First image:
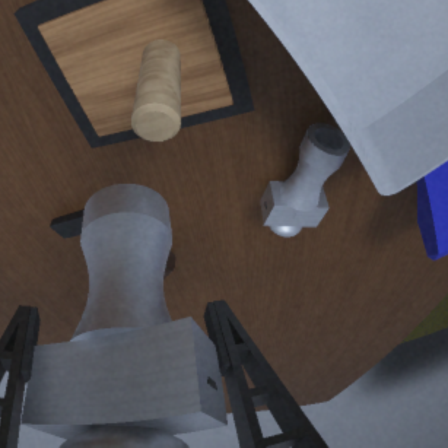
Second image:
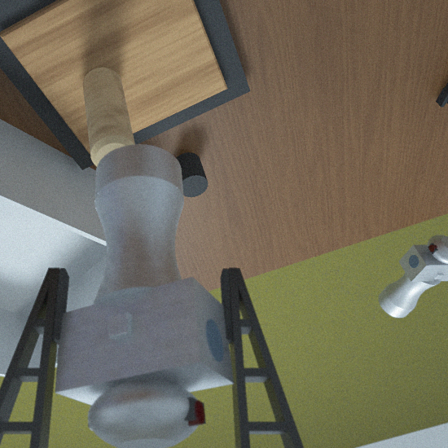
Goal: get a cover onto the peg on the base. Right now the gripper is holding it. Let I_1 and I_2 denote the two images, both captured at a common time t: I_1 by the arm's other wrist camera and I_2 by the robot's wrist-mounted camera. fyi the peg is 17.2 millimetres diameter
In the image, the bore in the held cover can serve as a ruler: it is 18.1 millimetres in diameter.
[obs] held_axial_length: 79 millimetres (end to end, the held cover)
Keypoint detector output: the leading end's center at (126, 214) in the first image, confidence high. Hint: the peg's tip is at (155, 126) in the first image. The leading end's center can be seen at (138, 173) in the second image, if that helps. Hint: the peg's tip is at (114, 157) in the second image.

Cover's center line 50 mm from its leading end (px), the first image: (125, 364)
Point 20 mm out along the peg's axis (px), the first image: (151, 169)
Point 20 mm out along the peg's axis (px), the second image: (120, 194)
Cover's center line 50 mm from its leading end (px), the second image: (143, 322)
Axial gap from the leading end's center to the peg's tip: 26.8 mm
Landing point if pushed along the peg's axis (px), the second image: (128, 122)
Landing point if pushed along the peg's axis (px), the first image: (135, 155)
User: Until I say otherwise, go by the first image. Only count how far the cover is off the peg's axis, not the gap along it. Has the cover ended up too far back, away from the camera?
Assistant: Yes
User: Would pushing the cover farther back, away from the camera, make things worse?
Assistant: Yes
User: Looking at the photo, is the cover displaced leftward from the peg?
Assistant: Yes
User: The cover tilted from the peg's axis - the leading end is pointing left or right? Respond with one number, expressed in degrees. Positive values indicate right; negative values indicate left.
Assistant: -7
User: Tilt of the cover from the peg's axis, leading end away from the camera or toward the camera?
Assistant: Away
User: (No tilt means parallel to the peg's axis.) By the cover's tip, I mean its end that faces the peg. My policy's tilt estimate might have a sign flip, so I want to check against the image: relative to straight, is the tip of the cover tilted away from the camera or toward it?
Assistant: The tip is tilted away from the camera.
